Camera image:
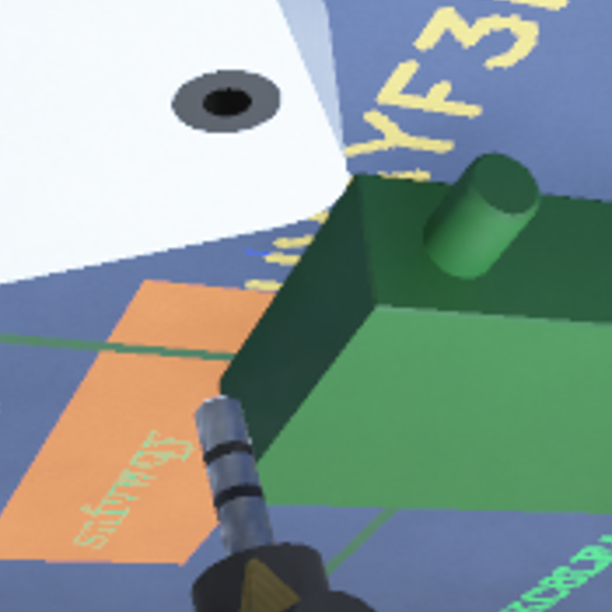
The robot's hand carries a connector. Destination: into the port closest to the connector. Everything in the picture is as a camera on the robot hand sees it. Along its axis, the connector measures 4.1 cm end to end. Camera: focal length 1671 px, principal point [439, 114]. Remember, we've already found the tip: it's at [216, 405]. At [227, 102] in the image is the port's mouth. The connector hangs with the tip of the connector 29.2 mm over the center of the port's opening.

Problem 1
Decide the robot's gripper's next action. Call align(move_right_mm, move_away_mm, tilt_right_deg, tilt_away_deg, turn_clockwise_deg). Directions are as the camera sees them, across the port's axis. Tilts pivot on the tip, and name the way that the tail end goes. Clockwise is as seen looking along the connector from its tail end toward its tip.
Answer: align(2.5, 3.1, -8, 7, 0)

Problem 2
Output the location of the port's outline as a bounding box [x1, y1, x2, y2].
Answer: [202, 87, 251, 116]

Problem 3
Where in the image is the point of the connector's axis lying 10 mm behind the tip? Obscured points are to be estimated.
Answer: [245, 525]

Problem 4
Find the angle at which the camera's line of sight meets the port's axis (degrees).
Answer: 55

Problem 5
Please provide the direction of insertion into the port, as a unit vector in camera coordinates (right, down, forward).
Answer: [-0.13, -0.82, 0.56]

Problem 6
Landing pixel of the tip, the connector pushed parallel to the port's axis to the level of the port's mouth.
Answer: [195, 82]

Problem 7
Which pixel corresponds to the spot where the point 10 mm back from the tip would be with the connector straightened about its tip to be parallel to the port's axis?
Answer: [224, 536]

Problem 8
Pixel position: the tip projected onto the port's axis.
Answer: [251, 419]

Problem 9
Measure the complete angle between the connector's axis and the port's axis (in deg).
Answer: 11
